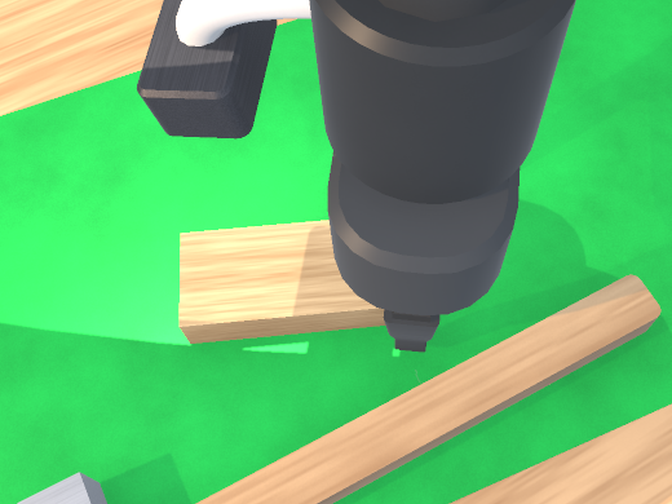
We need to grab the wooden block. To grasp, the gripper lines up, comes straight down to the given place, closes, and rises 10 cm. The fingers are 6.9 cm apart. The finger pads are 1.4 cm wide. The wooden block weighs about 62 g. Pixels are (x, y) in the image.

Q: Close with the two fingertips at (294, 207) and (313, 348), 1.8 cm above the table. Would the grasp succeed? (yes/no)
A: yes
